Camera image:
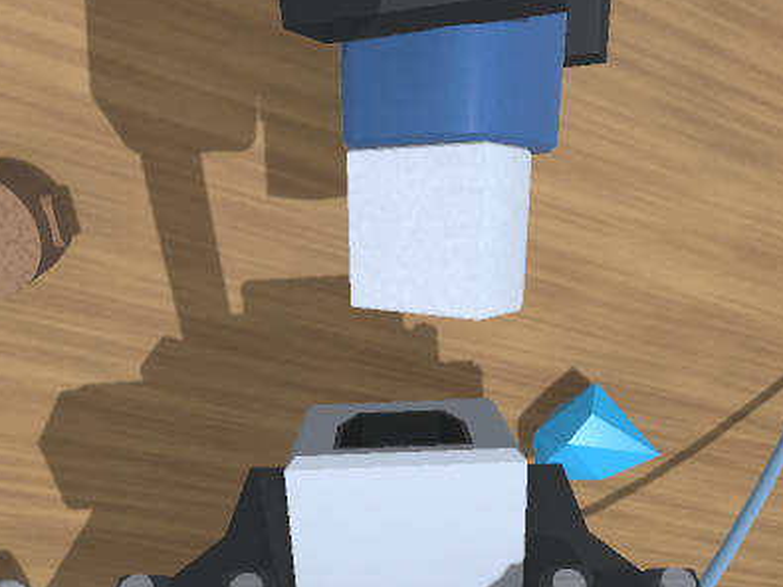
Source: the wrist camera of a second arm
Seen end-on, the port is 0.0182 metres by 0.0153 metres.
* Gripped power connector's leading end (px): x=447, y=306
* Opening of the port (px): x=401, y=427
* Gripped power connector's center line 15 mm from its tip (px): x=450, y=171
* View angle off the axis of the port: 71°
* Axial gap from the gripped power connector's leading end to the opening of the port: 20.5 mm
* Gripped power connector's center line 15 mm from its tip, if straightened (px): x=446, y=170
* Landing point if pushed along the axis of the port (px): x=448, y=465
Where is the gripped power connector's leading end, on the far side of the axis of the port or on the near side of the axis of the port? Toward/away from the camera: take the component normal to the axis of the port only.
Near side
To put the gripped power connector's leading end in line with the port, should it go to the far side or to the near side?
Far side
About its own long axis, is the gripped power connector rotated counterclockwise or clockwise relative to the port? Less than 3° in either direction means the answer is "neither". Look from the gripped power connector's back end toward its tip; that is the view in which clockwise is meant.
Clockwise
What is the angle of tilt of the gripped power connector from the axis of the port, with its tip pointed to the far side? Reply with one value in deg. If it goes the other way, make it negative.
-1
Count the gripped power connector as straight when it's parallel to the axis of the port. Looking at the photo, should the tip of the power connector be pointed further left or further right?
It should be pointed further right.
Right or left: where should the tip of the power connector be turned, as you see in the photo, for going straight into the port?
right
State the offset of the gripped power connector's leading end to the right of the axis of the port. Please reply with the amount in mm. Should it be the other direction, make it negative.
+6.5
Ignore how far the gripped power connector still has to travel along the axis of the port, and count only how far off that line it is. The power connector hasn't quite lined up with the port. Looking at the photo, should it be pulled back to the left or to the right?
It should be pulled back to the left.
